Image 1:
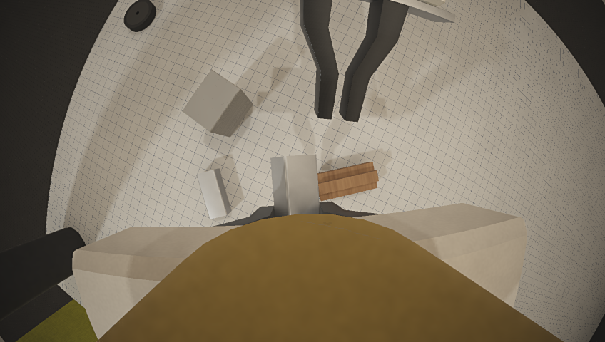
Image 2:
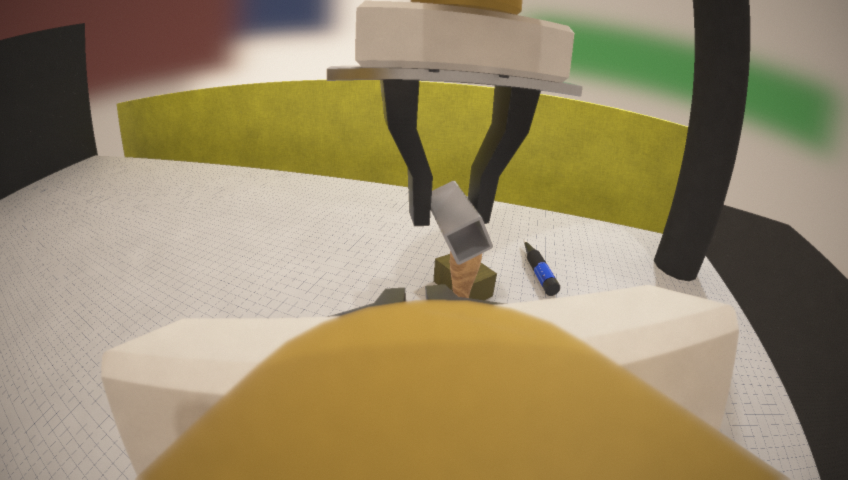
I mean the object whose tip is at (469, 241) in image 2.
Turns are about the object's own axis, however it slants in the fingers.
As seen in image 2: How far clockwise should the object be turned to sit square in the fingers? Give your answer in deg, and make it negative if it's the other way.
28

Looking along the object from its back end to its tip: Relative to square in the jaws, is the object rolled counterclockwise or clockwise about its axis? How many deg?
Clockwise, 28°
